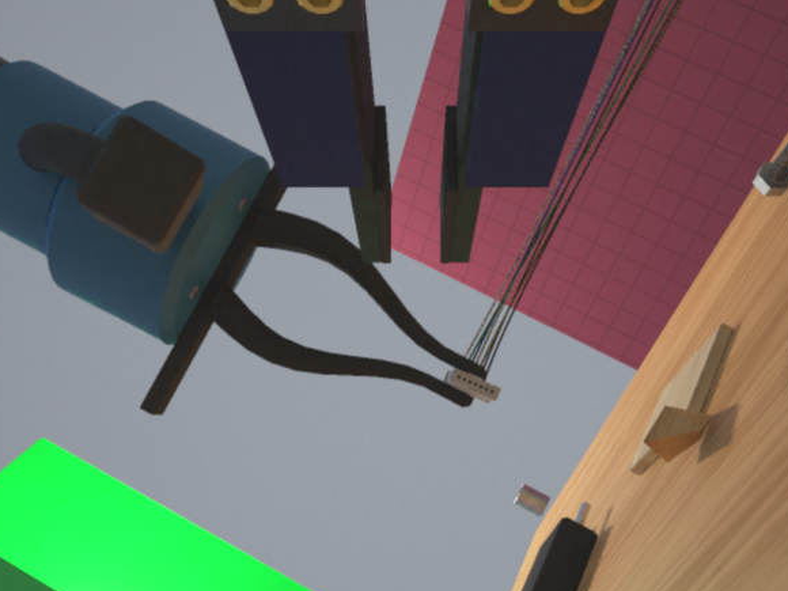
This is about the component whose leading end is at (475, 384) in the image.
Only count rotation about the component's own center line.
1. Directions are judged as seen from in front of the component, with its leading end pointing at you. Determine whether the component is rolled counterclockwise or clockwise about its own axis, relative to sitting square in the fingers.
Counterclockwise
